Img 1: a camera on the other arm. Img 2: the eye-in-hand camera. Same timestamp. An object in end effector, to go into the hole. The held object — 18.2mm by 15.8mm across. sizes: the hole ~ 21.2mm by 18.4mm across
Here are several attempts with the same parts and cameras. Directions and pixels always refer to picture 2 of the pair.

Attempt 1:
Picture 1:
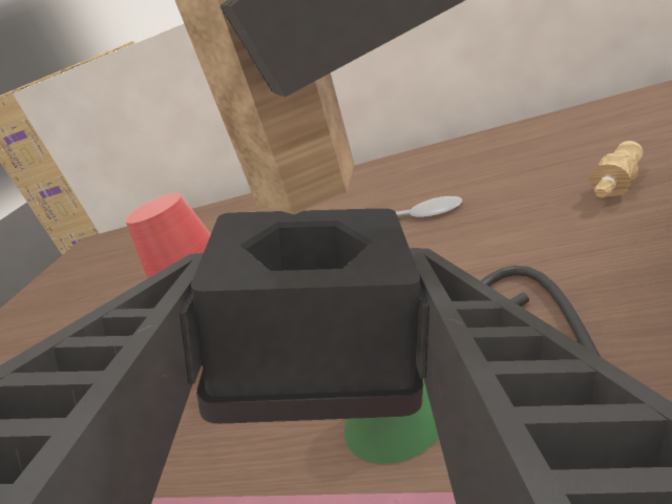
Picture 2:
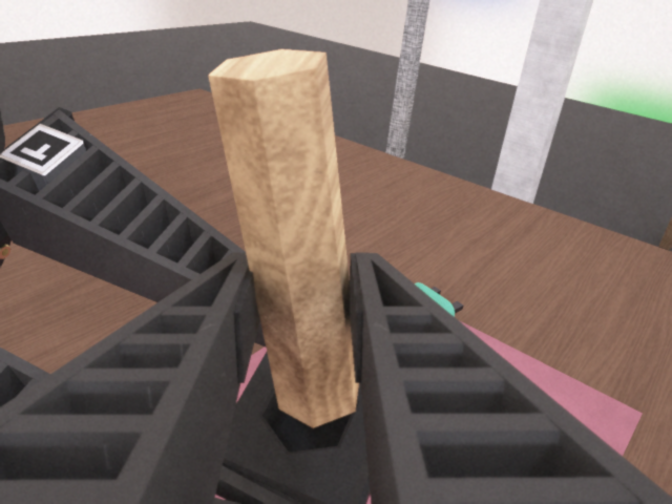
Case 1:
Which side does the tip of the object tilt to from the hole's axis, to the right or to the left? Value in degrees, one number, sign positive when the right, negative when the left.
3
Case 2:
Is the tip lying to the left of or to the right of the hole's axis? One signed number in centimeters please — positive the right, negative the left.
0.3
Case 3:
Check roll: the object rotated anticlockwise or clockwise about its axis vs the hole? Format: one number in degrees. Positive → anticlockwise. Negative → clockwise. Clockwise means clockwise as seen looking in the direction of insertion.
16
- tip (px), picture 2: (320, 393)

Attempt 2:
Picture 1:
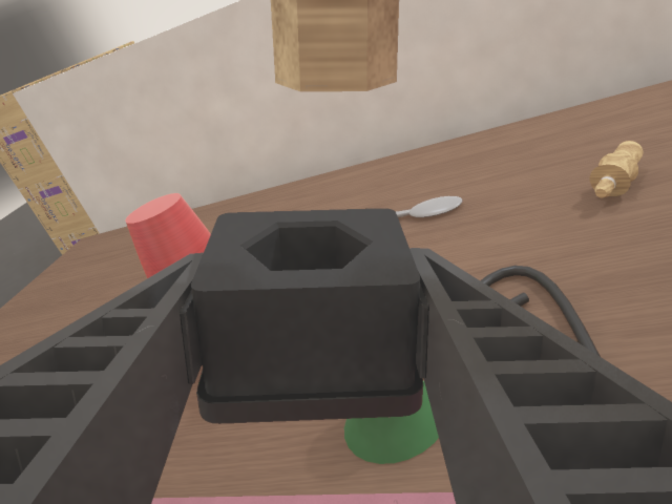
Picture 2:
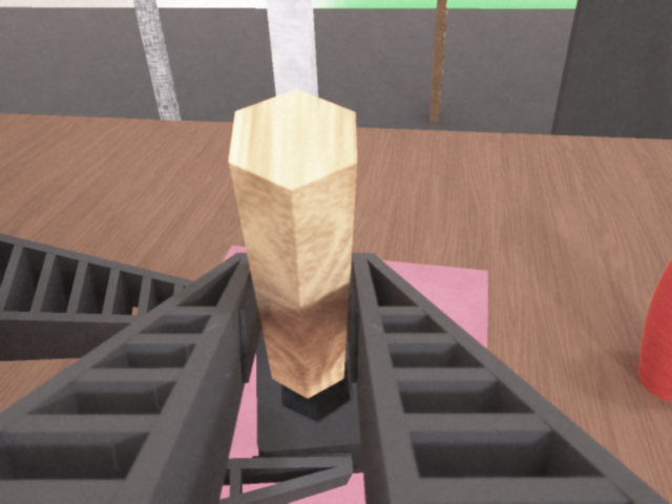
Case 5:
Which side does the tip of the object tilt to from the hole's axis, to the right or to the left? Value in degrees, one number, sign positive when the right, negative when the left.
0
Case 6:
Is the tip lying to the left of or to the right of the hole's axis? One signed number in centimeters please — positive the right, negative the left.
-0.1
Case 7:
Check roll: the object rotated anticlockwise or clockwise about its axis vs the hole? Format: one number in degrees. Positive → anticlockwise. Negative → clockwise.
-5
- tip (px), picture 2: (308, 359)

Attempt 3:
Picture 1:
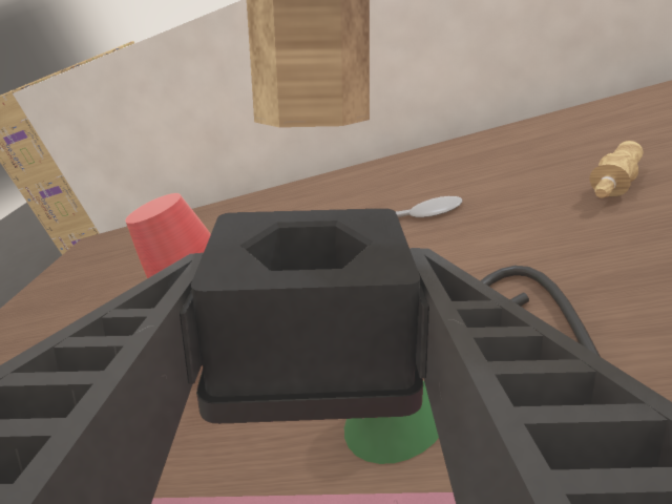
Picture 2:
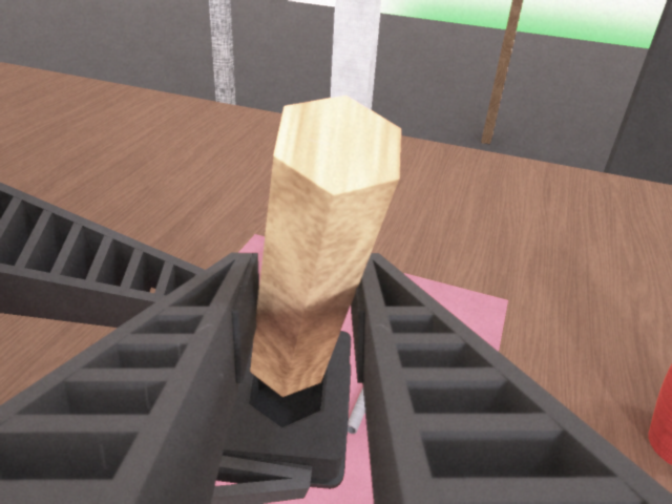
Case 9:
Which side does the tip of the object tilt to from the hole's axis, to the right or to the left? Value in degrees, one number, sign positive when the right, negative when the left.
-6
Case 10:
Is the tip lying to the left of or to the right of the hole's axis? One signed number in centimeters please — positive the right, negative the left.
0.1
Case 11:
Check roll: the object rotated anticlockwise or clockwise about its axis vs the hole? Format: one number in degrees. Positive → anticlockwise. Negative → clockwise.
-1
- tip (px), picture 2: (288, 358)

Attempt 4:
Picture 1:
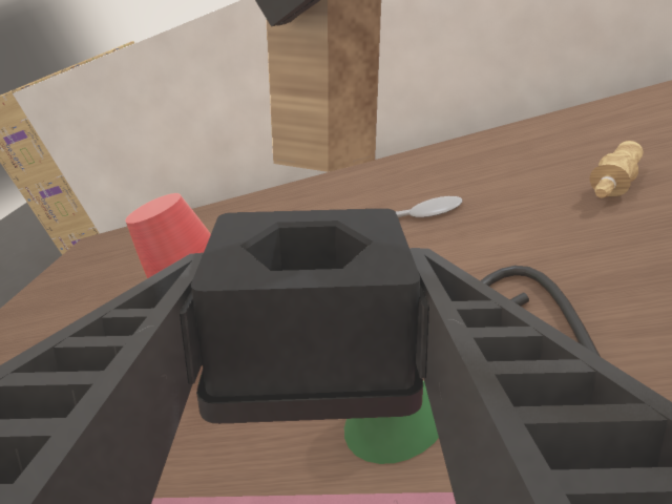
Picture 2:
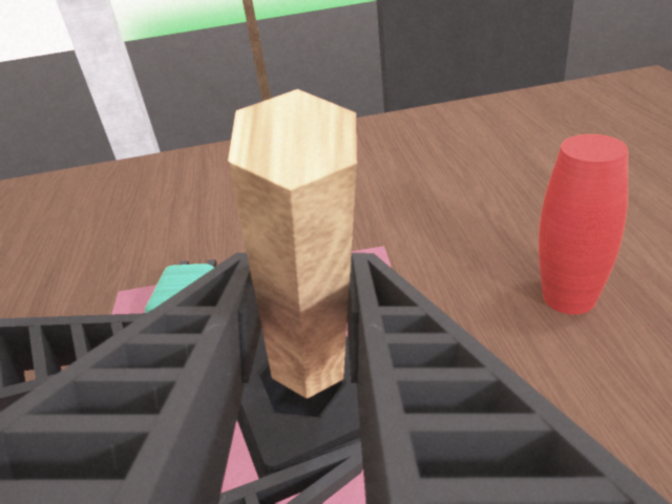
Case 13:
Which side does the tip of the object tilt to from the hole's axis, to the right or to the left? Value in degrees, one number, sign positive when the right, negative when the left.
2
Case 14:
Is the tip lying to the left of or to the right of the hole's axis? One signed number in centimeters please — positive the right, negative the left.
0.2
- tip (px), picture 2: (308, 359)

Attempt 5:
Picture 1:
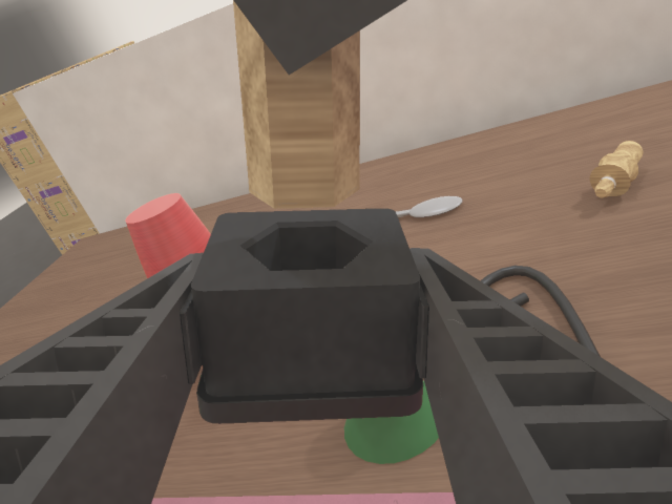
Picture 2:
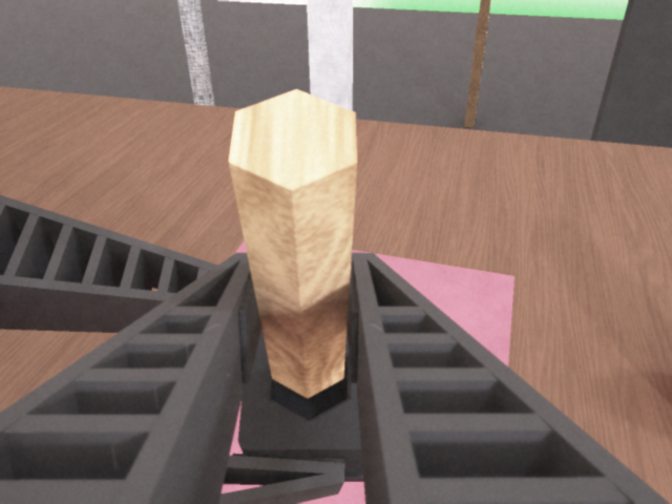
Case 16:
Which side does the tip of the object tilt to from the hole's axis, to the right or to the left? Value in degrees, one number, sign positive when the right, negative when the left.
0
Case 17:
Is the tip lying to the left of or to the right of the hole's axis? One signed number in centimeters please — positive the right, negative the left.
0.0
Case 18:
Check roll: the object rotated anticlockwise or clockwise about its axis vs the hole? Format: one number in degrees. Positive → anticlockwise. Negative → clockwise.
0
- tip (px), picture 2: (308, 359)

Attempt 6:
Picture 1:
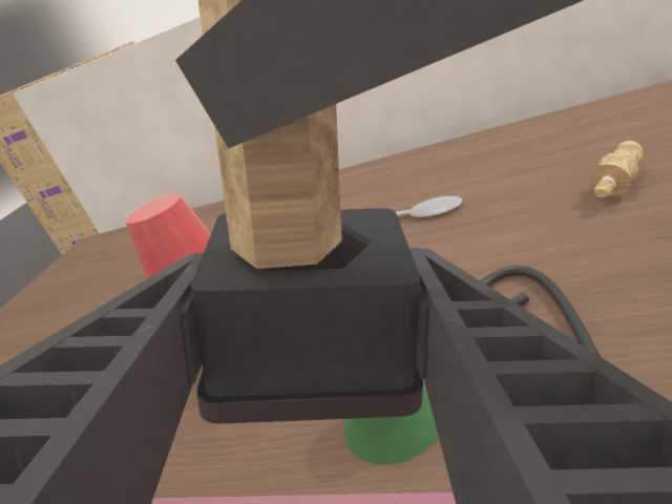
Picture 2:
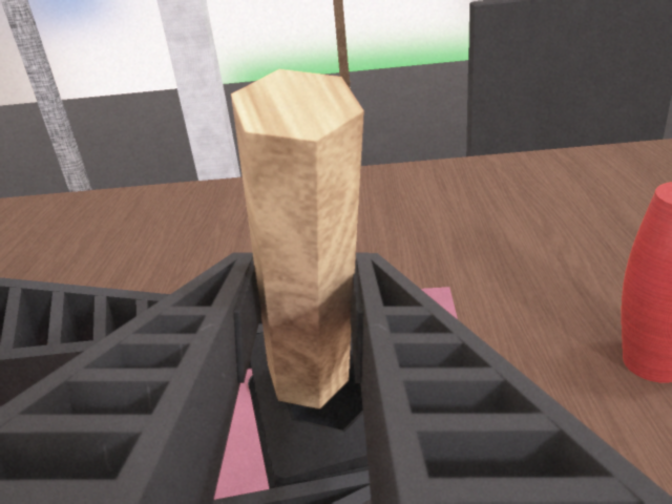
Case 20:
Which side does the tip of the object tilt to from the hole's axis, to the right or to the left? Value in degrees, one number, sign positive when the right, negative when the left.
0
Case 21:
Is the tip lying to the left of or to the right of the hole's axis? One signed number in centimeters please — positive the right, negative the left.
-0.5
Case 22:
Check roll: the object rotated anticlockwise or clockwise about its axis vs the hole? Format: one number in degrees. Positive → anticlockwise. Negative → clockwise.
3
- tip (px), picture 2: (307, 372)
